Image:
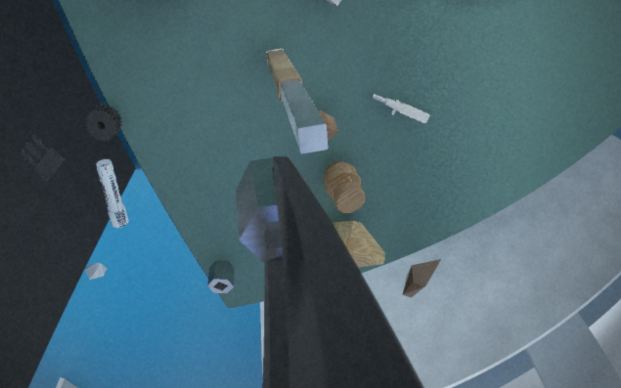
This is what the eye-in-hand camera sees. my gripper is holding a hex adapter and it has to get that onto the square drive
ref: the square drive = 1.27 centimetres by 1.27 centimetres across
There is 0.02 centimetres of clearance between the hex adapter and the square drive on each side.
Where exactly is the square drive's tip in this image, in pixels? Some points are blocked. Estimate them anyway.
(313, 139)
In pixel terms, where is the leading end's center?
(271, 184)
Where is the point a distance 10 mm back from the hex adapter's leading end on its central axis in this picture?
(274, 198)
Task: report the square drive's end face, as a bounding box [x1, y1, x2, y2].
[297, 123, 328, 154]
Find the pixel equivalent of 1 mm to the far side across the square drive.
2.0
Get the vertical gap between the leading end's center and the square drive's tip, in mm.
11.6 mm
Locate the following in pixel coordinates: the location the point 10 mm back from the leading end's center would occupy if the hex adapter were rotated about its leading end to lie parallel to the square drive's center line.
(273, 198)
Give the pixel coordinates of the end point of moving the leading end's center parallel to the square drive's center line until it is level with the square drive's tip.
(269, 170)
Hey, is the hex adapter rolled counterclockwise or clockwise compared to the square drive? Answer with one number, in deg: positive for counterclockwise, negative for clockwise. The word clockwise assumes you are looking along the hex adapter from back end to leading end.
-2
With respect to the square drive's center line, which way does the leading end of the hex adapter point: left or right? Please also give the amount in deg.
left, 3°
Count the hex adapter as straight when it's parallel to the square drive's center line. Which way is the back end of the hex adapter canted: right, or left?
It's canted right.
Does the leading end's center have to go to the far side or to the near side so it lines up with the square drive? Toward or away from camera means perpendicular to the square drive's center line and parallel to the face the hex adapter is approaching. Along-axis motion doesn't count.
near side
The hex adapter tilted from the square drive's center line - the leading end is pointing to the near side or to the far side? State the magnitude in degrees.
near side, 1°
